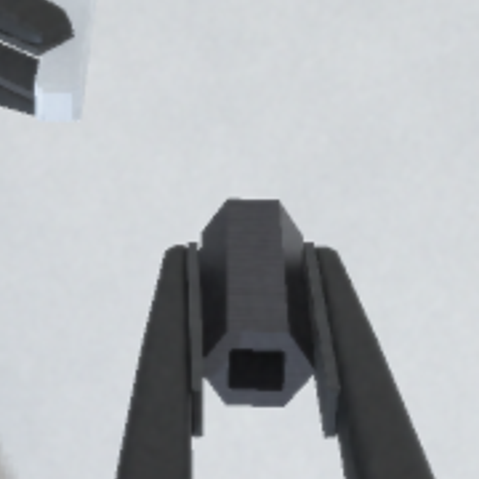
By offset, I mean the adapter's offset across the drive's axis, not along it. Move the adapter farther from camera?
No

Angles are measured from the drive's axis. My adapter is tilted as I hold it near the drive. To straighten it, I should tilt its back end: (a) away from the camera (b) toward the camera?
b

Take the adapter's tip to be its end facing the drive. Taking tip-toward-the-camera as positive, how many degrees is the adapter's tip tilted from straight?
2 degrees

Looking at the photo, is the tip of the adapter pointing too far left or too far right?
It's pointing too far right.

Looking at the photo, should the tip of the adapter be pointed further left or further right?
It should be pointed further left.

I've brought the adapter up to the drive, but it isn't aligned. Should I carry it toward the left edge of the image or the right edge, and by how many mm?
The left edge, 27 mm

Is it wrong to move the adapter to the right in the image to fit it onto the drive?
Yes
